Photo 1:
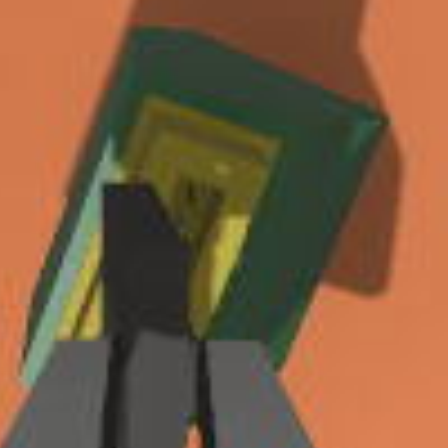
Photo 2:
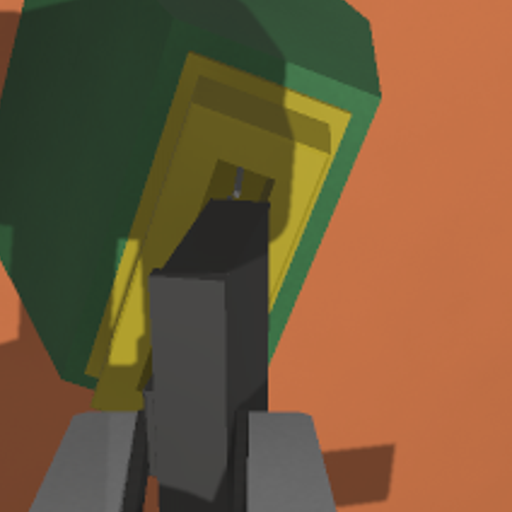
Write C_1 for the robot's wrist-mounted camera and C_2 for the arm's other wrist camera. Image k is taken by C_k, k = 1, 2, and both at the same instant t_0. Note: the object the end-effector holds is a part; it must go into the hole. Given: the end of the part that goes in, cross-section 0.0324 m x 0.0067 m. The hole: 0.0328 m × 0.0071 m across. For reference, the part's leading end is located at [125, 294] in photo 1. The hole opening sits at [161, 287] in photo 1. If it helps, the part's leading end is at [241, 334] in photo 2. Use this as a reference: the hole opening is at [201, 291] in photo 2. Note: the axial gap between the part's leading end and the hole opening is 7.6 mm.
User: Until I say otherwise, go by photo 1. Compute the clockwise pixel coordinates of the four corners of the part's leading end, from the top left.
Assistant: [100, 181], [151, 179], [148, 399], [100, 403]
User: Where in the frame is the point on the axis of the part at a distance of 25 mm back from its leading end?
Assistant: [156, 378]
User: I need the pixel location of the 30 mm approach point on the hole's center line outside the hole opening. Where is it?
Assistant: [170, 373]
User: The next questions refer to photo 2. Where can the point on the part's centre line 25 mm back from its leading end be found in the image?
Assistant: [193, 434]
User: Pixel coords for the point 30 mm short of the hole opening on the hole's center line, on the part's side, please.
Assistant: [178, 418]
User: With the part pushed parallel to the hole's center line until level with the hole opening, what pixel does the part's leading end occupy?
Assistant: [244, 305]
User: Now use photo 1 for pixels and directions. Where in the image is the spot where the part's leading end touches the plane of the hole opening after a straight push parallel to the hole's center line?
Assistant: [124, 275]
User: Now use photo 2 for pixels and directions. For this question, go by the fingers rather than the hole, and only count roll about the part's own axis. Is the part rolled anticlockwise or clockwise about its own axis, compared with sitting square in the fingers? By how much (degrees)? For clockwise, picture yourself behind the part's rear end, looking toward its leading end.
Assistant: Clockwise, 0.4°
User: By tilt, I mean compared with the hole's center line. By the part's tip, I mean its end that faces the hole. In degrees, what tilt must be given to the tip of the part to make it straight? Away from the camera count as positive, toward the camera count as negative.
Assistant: -2.1°
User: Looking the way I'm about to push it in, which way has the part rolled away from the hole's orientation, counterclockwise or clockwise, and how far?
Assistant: Counterclockwise, 20.1°.
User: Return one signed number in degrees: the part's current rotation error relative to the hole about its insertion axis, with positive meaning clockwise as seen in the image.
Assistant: -20.1
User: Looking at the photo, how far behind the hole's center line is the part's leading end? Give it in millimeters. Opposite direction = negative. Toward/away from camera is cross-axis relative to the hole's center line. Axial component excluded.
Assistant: 1.0
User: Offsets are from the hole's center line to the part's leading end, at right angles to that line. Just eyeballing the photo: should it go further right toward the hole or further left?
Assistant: It should go further left.
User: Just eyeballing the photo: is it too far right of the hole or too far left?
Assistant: It's too far right.
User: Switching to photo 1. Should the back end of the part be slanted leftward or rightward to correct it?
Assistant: It should be slanted leftward.
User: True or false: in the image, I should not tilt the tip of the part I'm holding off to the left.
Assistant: True
